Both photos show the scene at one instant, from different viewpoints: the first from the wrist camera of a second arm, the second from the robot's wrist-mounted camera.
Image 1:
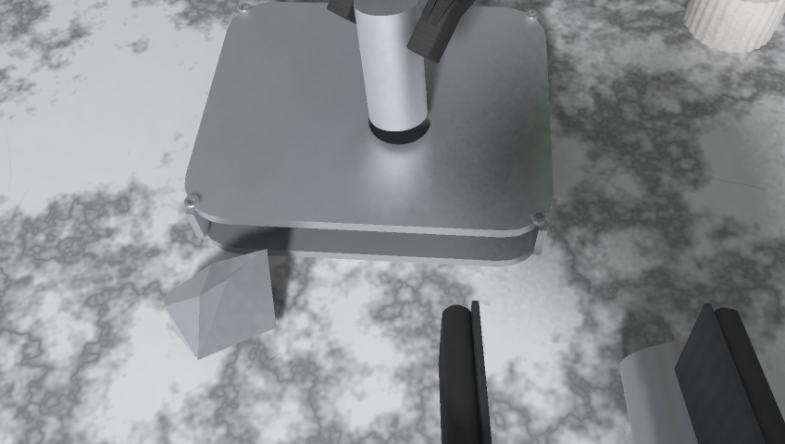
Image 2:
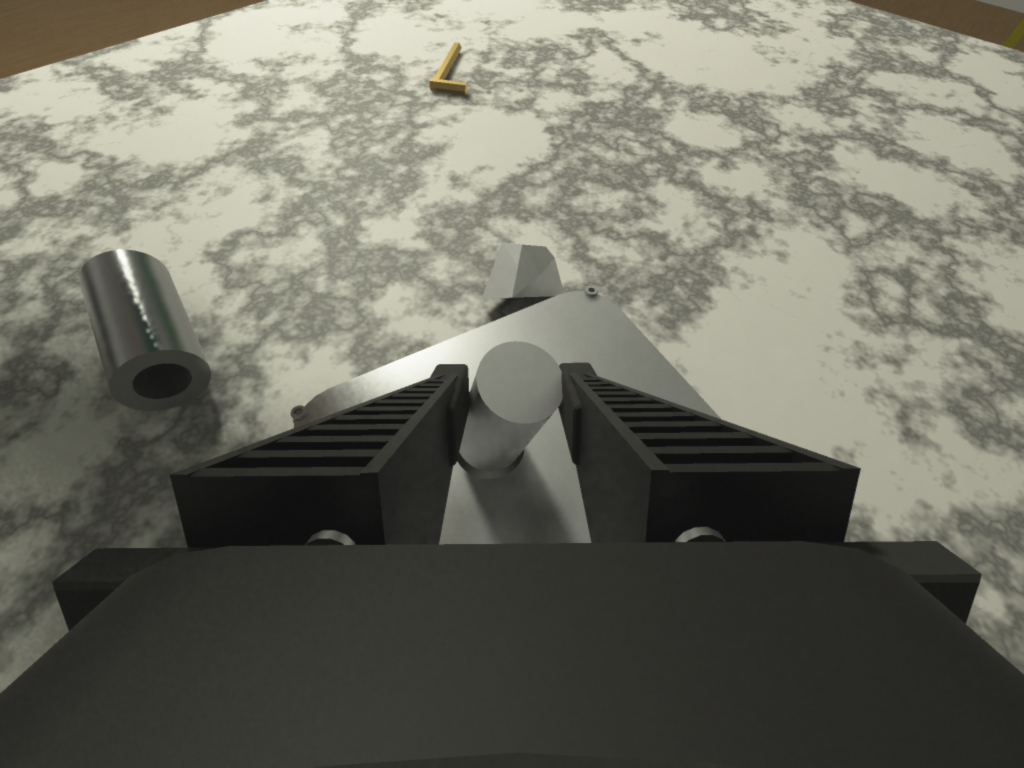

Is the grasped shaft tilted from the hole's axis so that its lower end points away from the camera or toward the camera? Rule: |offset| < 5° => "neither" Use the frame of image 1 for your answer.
toward
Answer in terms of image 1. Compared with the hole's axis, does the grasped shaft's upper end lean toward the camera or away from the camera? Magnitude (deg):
away, 14°
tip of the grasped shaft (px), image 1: [398, 113]
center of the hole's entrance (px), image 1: [399, 120]
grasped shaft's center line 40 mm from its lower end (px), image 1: [388, 16]
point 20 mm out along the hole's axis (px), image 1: [397, 83]
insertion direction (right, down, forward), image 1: [0.04, 0.54, 0.84]
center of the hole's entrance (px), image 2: [489, 445]
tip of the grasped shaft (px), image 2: [489, 438]
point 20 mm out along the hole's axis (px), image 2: [488, 415]
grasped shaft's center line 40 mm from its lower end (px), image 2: [515, 390]
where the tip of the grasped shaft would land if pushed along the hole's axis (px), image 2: [489, 444]
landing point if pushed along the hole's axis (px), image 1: [398, 120]
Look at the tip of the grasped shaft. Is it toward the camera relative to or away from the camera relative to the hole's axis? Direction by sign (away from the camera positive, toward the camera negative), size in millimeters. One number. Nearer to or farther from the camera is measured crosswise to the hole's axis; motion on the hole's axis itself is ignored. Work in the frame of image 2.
+0.5
